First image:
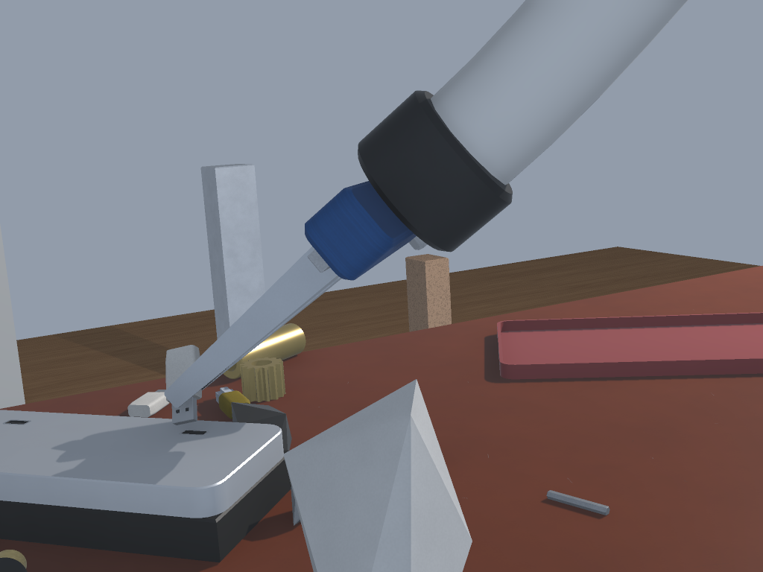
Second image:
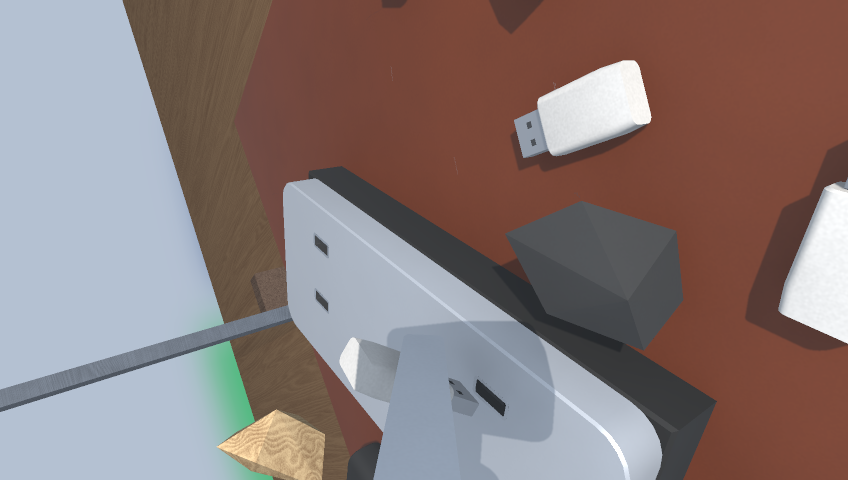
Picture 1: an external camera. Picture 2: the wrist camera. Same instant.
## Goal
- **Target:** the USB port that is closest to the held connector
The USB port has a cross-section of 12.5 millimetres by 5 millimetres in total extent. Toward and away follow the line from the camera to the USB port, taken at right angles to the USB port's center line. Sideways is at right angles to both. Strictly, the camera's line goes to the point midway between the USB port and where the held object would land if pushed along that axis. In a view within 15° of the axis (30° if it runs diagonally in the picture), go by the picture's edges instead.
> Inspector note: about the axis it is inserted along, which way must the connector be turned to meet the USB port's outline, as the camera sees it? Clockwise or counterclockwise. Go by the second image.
clockwise
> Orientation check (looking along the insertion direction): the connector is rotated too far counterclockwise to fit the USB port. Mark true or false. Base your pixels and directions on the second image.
True
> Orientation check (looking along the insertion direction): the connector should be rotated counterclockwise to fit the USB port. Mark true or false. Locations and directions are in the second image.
False
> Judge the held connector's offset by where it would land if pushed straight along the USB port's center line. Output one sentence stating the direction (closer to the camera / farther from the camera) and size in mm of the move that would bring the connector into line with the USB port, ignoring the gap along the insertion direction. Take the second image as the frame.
Move it 3.4 mm closer to the camera.
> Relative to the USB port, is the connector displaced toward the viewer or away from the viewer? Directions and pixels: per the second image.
Away from the viewer
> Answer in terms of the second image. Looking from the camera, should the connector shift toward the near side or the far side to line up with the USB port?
Near side
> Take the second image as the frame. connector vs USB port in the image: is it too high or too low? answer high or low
high
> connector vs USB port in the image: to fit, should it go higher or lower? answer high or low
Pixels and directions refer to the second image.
low
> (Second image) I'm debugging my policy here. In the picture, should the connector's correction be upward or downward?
Downward
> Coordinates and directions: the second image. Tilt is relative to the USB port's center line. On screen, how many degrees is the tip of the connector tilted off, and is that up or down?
30°, down
